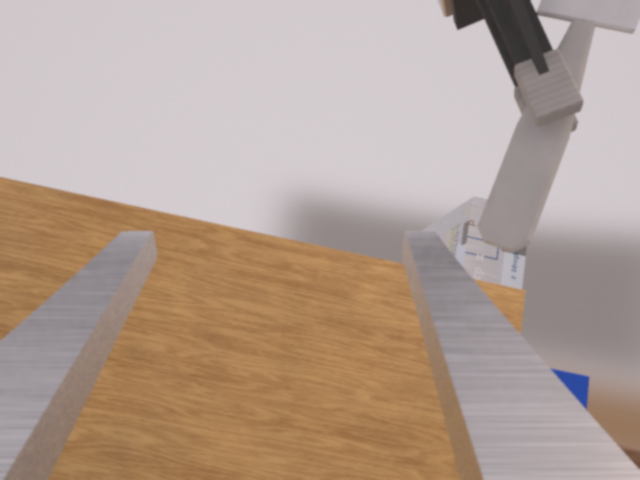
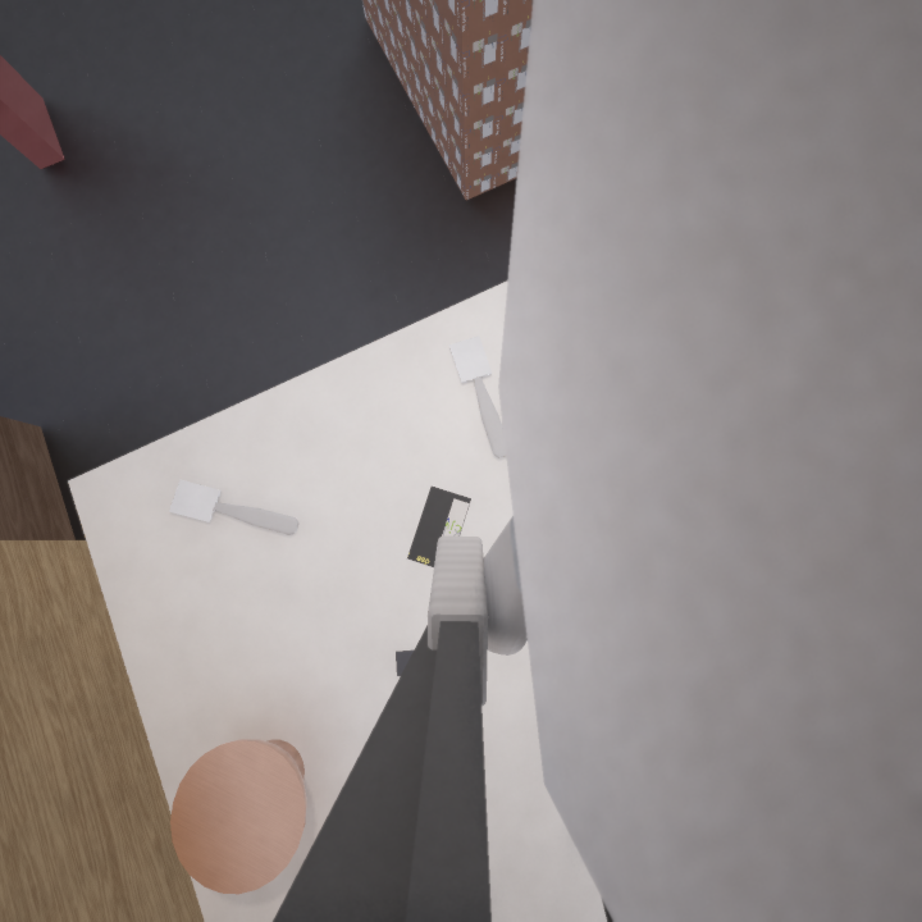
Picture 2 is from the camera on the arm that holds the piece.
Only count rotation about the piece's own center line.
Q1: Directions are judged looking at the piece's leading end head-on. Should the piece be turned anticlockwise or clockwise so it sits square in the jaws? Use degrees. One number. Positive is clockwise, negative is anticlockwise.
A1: -4
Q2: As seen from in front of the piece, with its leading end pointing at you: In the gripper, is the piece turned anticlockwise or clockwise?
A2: Clockwise
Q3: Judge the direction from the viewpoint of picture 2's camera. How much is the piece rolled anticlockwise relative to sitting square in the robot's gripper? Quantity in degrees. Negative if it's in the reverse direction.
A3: 4
